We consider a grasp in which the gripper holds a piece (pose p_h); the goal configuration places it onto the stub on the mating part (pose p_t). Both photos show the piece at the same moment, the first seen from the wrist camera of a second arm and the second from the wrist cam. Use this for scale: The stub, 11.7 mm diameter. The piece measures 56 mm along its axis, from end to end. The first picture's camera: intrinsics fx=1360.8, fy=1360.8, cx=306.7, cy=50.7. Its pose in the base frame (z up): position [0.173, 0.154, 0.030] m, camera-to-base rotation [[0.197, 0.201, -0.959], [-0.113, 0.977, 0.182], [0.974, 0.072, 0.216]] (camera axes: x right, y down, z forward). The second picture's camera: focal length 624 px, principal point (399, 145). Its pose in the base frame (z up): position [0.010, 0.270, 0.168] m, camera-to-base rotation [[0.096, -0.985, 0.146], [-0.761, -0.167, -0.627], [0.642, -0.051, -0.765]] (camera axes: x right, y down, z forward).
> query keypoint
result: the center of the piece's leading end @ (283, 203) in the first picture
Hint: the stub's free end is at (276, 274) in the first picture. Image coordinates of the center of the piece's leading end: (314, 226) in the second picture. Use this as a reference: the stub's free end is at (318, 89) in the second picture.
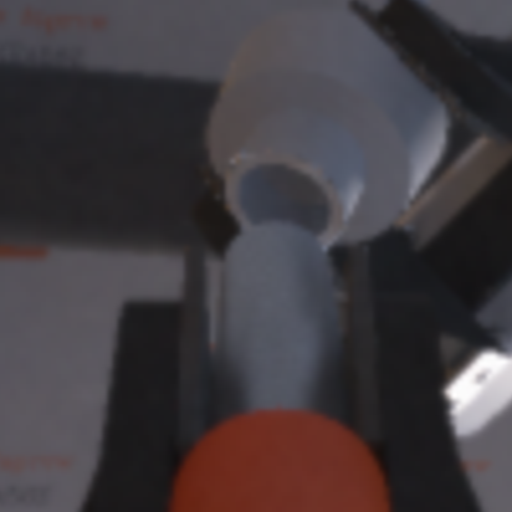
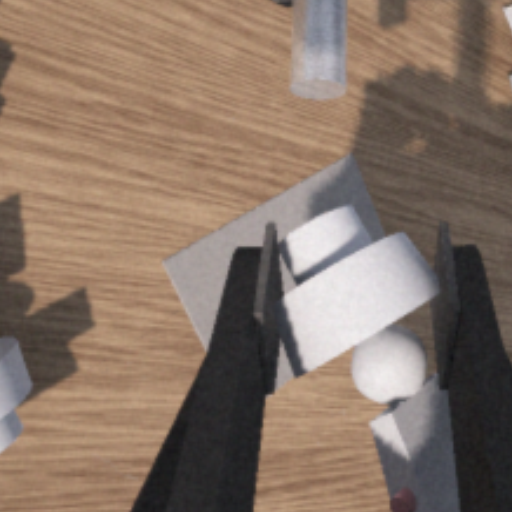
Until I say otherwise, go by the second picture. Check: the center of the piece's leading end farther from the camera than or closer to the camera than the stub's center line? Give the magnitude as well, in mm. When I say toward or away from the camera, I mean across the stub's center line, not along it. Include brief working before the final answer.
The second picture: leading end at (314, 226), stub at (318, 89)
The first picture: leading end at (283, 203), stub at (276, 274)
Let g be the gap along the axis, d the offset away from the second picture's camera, and s the offset to the right in the second picture
s ≈ -0.1 mm
In the second picture it looks 26.1 mm out along the axis: 0.93 g + 0.36 d = 26.1
In the first picture it looks 1.1 mm across the axis (right is positive): -0.77 d + 0.64 s = 1.1
Solving: g = 28.6 mm, d = -1.5 mm
Answer: Closer, 1.5 mm
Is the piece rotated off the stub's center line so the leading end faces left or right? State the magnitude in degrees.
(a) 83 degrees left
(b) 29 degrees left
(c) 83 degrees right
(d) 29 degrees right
b
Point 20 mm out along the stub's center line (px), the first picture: (275, 216)
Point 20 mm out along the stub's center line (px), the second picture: (316, 184)
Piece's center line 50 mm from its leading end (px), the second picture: (449, 473)
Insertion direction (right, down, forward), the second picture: [-0.02, -0.96, 0.28]
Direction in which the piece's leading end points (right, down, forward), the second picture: [-0.50, -0.84, 0.21]
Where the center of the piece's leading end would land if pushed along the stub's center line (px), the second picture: (317, 87)
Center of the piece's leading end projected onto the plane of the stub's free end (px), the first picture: (286, 283)
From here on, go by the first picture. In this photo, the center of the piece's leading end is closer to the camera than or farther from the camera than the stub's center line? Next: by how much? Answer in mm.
Farther, 1.1 mm
